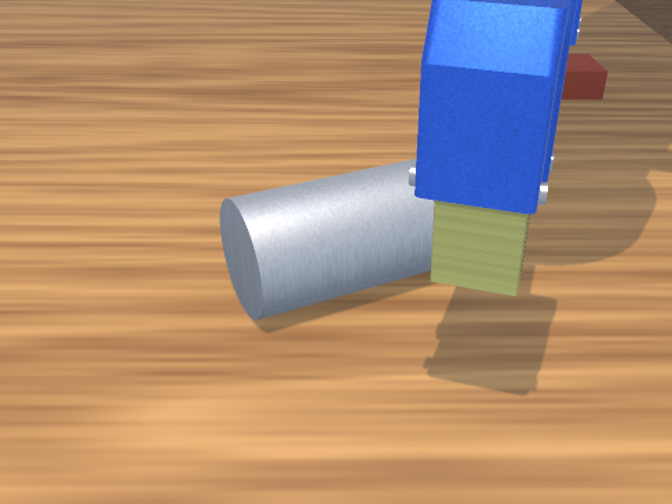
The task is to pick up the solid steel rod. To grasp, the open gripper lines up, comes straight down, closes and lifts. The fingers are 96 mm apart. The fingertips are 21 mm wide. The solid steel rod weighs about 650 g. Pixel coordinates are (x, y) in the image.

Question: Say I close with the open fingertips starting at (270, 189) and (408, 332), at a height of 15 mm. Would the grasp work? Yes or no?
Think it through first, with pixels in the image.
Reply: Way in: clear.
The fingers overlap it by 23 mm from their tips.
Width at the pads: 37 mm
Once gripped, the pads press on it head-on.
Weight: about 650 g
Center of mass: (353, 231), 9 mm horizontally from the middle of where it's gripped
The pads can hold that.
Answer: Yes
